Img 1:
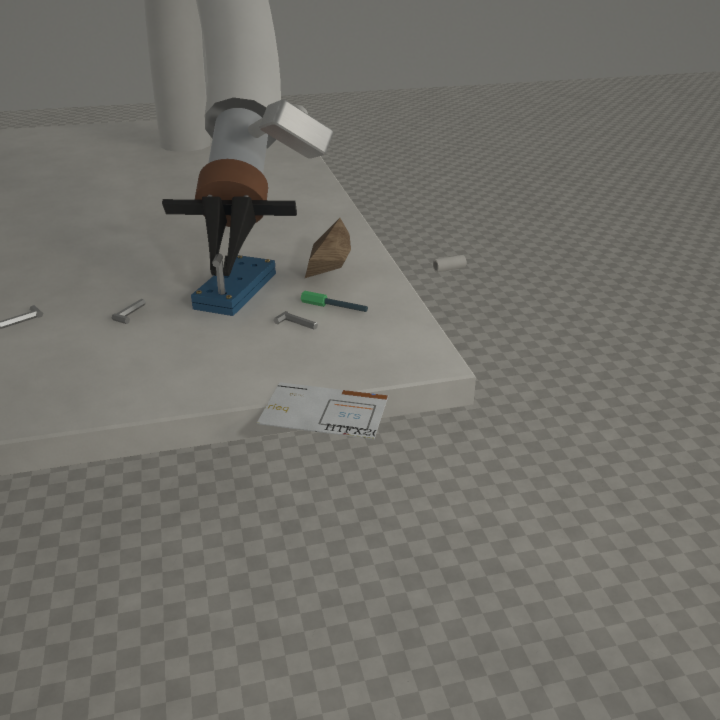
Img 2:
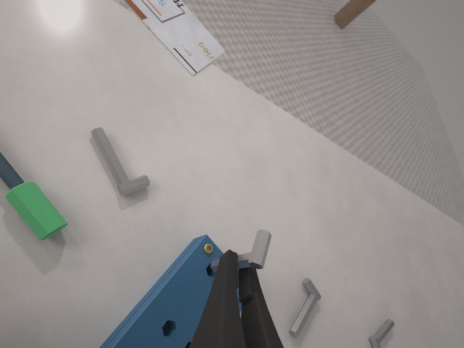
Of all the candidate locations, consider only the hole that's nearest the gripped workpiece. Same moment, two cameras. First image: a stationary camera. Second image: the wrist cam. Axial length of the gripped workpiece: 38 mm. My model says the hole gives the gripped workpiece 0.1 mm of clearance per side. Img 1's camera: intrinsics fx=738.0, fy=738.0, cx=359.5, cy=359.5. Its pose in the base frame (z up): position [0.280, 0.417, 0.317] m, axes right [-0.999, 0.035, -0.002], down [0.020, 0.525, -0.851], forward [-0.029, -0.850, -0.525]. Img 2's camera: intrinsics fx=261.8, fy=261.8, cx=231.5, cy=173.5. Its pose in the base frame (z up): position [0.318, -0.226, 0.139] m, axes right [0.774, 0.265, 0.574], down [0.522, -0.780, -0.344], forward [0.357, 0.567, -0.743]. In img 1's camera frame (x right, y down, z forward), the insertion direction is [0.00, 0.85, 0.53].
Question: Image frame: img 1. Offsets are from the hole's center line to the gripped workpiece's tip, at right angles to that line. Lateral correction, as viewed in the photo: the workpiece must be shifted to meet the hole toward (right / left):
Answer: Right
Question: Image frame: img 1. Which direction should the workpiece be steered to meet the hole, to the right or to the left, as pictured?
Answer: It should be steered to the right.
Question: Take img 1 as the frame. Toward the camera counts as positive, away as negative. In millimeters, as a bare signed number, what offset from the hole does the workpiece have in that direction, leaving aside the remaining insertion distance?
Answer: 2.2
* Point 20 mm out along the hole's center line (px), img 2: (234,267)
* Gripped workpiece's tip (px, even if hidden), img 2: (215,266)
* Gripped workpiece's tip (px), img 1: (221,293)
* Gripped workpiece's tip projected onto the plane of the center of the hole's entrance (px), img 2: (214,266)
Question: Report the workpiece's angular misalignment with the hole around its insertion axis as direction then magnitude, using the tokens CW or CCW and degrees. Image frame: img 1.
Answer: CCW 16.5
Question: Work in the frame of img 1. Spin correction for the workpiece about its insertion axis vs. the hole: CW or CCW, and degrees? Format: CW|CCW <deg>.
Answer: CW 16.5
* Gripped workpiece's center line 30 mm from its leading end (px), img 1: (219,263)
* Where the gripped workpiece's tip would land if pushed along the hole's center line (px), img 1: (222,294)
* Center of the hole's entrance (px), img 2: (211,270)
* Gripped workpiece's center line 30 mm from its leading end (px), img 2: (250,259)
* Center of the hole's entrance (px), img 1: (223,293)
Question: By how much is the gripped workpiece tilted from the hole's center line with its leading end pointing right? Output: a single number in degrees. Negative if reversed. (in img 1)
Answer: -1.1
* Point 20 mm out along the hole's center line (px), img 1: (221,273)
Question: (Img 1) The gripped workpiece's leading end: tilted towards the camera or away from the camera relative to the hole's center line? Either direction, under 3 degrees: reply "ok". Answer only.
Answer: ok
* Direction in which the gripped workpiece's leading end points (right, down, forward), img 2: [-0.56, 0.36, 0.75]
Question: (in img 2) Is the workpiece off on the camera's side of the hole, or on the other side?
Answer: the other side
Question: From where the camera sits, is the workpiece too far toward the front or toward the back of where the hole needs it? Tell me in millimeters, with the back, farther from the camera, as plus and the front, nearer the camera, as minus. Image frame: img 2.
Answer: +1.8 mm
